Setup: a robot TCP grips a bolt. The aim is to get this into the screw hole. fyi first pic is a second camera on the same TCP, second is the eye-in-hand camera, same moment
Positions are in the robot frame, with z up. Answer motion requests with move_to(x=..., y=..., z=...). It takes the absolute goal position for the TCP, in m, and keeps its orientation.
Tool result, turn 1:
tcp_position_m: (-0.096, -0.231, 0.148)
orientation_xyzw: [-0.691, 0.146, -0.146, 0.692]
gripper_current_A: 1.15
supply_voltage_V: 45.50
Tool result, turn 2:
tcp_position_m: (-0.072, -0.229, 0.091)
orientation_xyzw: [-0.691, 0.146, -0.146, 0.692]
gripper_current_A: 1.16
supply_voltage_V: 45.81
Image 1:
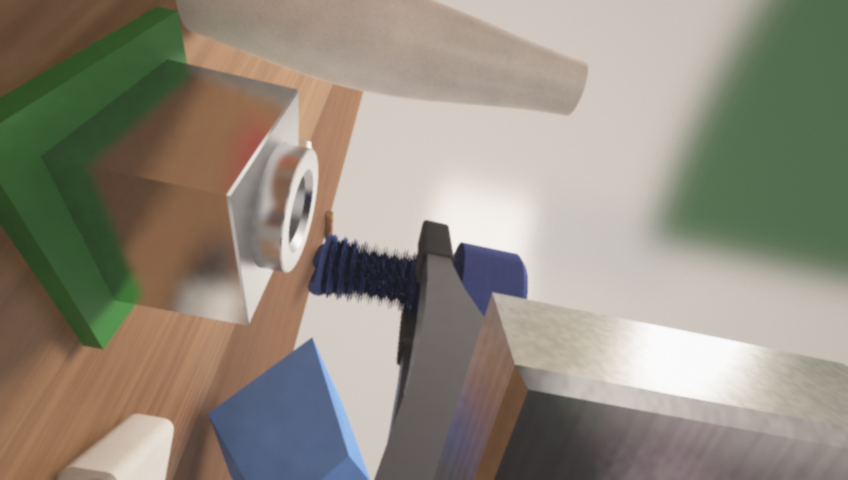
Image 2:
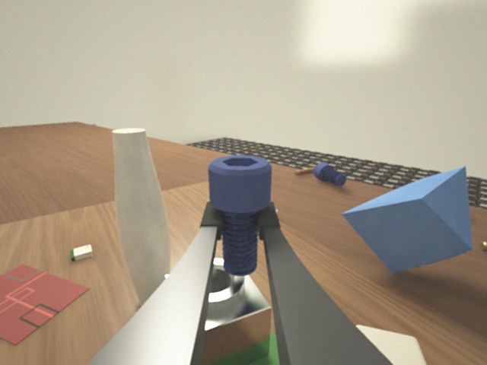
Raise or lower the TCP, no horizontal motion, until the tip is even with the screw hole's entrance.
move_to(x=-0.072, y=-0.229, z=0.083)
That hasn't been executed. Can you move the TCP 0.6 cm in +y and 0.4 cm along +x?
move_to(x=-0.068, y=-0.223, z=0.091)
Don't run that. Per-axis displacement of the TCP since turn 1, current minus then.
(0.024, 0.002, -0.057)
